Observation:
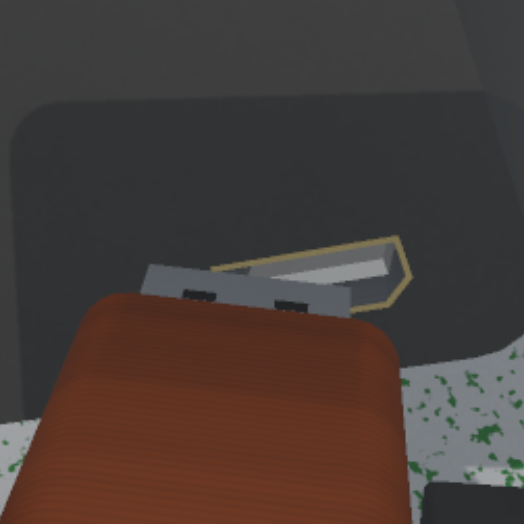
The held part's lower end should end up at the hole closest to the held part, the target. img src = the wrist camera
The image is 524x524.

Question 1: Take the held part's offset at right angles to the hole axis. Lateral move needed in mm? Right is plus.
4.1 mm

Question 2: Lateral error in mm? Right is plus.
-4.1 mm

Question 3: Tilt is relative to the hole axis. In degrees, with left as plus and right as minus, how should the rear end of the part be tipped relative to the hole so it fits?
+5°

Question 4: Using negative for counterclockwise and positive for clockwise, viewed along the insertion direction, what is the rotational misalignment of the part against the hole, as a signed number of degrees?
+22°

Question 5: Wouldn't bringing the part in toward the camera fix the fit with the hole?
No

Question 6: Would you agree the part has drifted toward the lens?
Yes

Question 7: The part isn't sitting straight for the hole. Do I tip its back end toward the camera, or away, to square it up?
Away
